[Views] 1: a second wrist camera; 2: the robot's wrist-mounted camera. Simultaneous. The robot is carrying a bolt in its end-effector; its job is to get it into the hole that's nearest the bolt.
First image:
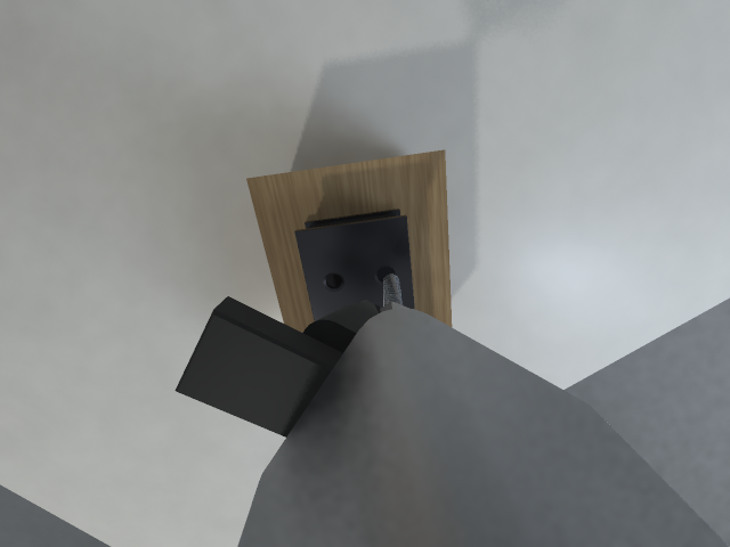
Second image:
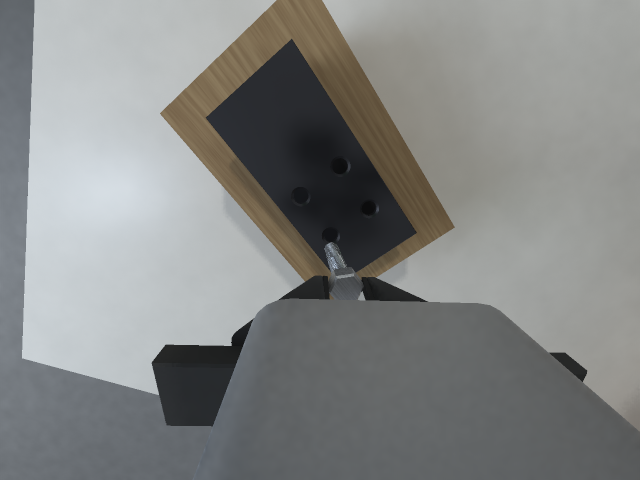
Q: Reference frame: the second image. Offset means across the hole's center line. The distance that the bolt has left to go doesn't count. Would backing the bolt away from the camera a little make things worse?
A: Yes
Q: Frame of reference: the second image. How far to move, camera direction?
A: 2.7 mm toward the camera.
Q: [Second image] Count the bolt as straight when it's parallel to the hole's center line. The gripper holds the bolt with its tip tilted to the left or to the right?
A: The tip is tilted to the left.
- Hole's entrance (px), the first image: (385, 275)
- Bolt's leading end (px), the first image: (391, 281)
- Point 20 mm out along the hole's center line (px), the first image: (388, 289)
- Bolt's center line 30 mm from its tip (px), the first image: (393, 307)
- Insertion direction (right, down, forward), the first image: [-0.01, -0.33, 0.94]
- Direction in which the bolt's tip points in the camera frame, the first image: [0.06, -0.32, 0.95]
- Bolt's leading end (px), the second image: (331, 248)
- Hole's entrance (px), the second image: (330, 236)
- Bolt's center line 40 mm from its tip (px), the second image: (343, 281)
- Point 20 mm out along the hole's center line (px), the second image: (332, 247)
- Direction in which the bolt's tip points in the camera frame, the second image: [-0.08, -0.31, 0.95]
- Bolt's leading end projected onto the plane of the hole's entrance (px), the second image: (330, 240)
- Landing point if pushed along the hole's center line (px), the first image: (388, 271)
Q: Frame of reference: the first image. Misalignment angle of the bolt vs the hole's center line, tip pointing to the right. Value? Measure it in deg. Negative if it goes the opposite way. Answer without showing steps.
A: 4
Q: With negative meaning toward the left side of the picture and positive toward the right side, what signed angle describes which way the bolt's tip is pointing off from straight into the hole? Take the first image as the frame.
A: +4°
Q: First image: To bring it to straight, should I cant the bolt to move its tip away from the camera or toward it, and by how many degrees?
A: Tip toward the camera, 2°
